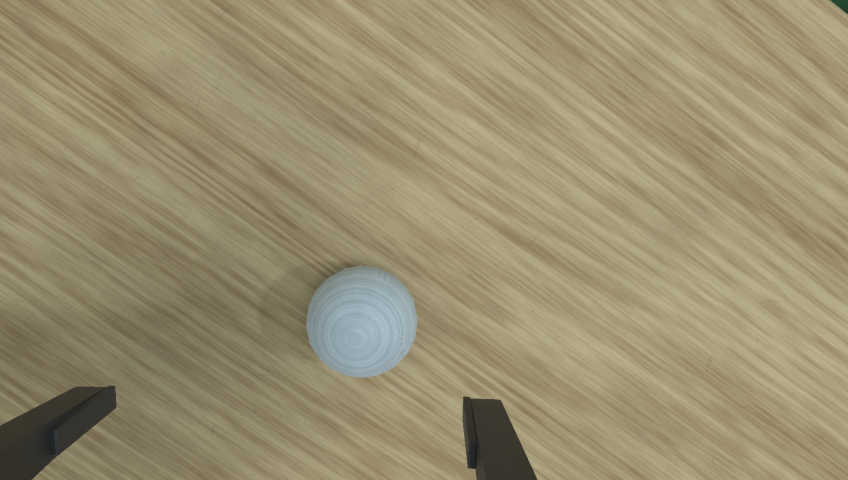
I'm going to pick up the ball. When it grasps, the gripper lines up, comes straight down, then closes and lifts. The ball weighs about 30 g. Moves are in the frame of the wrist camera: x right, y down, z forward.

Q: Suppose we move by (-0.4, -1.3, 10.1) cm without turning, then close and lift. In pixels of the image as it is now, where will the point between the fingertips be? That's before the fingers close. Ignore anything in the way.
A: (335, 299)

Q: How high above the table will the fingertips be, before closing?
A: 3.2 cm

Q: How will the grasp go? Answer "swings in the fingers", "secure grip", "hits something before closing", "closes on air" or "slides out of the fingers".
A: slides out of the fingers

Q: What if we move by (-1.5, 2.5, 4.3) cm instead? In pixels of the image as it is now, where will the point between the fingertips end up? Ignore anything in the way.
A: (270, 444)

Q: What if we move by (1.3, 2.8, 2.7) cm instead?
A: (360, 476)

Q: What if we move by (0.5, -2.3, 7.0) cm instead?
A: (348, 280)

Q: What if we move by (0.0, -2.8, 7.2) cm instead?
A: (336, 265)

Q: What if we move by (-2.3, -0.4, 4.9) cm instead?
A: (251, 345)

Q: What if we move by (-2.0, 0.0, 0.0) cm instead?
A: (202, 401)

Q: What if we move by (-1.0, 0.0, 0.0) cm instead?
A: (246, 401)
